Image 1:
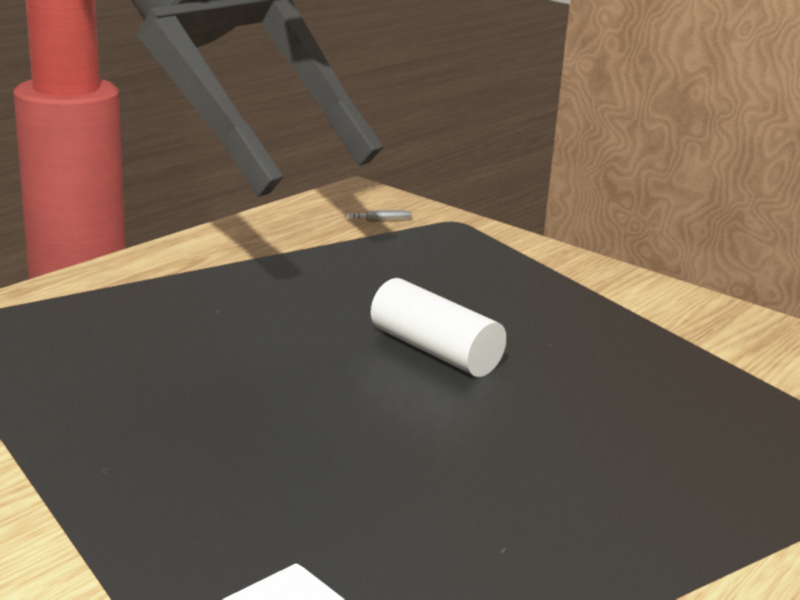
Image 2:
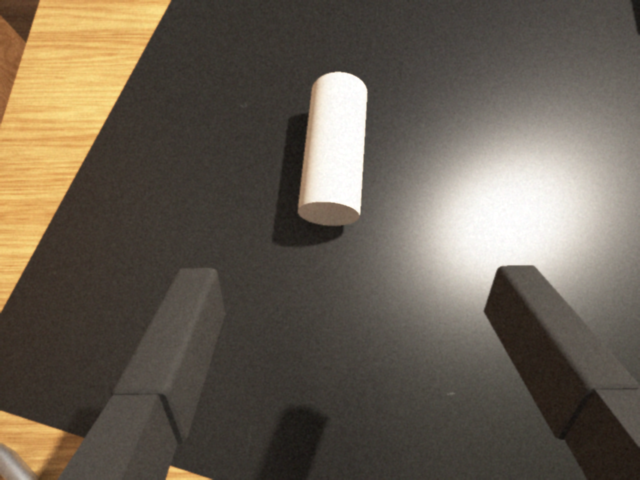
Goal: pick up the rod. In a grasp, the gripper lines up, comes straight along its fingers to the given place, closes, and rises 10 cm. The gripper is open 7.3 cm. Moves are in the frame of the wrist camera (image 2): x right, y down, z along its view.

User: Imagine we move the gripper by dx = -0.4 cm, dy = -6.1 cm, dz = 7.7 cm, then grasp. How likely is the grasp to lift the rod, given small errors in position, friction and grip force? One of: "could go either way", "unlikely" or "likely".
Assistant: could go either way

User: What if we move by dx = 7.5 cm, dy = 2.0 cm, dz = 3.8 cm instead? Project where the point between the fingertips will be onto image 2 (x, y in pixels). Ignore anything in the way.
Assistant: [543, 328]

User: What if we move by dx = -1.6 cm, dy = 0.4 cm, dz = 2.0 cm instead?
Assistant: [301, 293]

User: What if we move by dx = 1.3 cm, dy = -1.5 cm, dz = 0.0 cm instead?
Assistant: [401, 236]

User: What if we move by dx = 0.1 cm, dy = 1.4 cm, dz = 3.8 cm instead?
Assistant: [348, 313]

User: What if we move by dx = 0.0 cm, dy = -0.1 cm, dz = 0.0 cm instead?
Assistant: [355, 285]

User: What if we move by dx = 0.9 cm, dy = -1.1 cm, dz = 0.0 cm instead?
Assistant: [388, 251]

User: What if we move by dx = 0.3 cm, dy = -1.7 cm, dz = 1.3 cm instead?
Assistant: [362, 231]

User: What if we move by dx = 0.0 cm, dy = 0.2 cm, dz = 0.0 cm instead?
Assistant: [355, 298]
